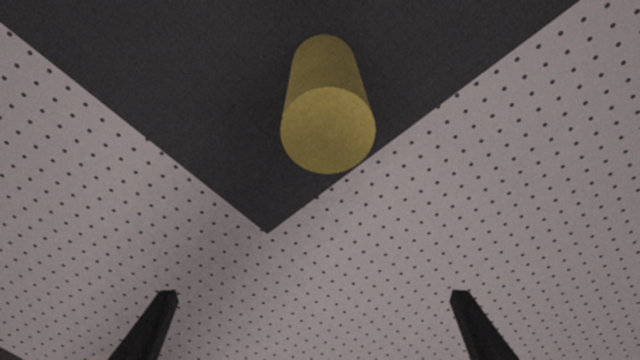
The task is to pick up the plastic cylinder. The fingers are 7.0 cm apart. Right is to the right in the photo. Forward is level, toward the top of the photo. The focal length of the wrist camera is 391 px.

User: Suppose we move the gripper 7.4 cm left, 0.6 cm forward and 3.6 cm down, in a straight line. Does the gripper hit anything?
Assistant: No

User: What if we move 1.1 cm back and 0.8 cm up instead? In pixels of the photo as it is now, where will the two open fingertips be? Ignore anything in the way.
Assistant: (177, 350) and (451, 349)
